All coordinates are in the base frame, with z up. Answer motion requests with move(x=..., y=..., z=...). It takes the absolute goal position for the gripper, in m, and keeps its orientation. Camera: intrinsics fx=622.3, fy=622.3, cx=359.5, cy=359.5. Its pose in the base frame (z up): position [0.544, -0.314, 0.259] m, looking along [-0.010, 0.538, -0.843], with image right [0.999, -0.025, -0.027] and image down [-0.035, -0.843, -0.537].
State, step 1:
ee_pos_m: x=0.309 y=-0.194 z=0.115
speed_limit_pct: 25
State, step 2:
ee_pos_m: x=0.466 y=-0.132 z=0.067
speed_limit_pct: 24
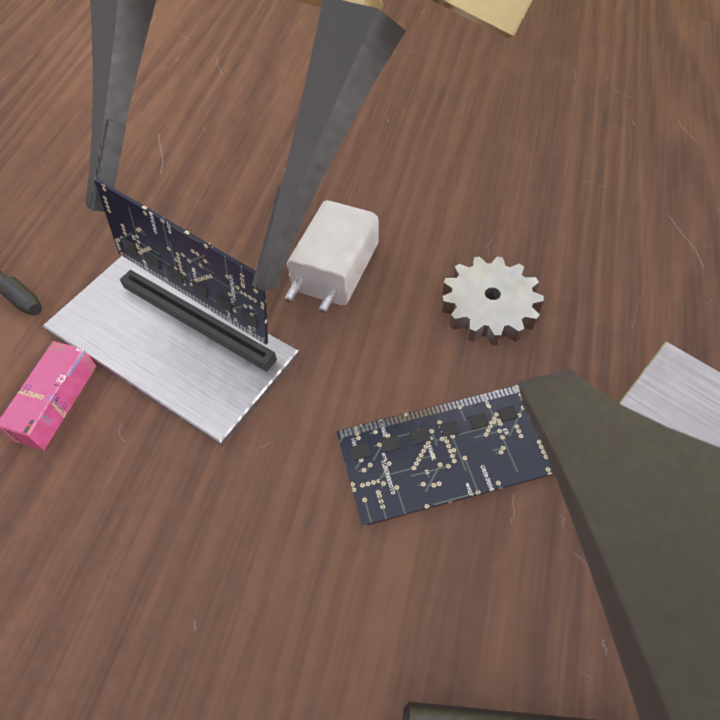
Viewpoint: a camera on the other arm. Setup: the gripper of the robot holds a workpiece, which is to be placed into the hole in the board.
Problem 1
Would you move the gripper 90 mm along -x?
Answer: move(x=0.376, y=-0.132, z=0.067)

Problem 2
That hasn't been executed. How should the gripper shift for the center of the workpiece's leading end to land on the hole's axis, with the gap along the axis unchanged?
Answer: move(x=0.462, y=-0.128, z=0.067)

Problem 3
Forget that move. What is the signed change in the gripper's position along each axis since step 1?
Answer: x=0.157 y=0.062 z=-0.048
